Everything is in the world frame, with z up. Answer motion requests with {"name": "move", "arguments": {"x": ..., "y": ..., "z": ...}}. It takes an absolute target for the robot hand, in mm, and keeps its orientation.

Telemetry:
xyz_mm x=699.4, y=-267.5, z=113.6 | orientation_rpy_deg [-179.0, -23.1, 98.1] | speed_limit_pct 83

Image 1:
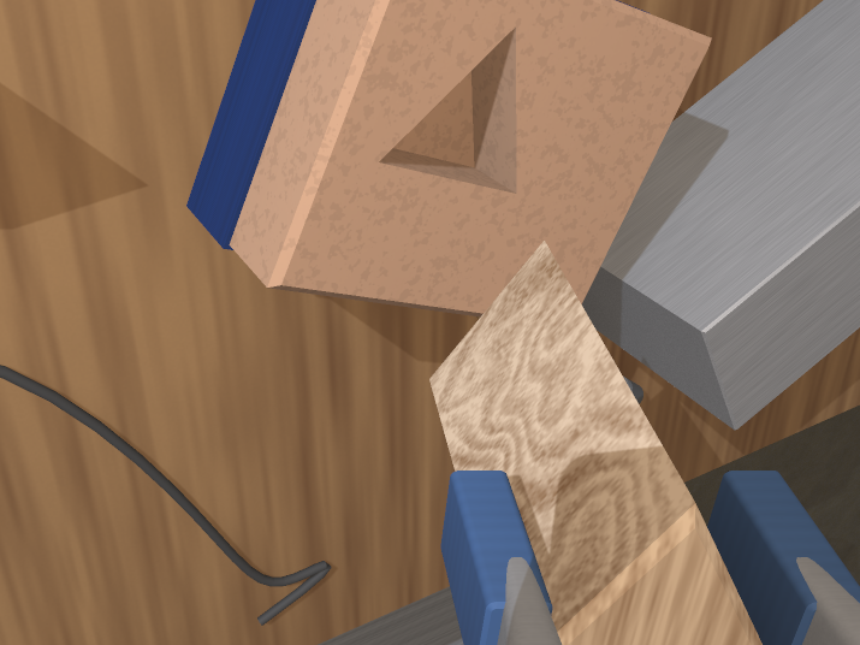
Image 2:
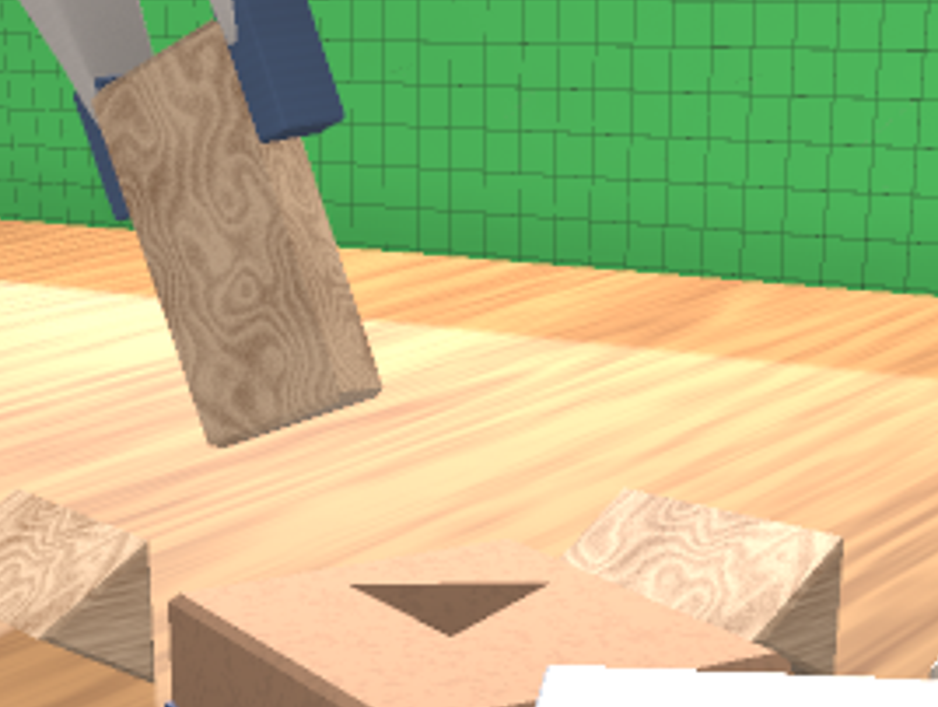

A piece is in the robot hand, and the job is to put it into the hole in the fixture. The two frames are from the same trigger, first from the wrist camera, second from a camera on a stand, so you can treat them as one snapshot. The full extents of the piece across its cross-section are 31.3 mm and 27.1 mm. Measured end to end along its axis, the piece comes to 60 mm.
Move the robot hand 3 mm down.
{"name": "move", "arguments": {"x": 699.4, "y": -267.5, "z": 110.6}}

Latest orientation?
[-179.0, -23.1, 98.1]
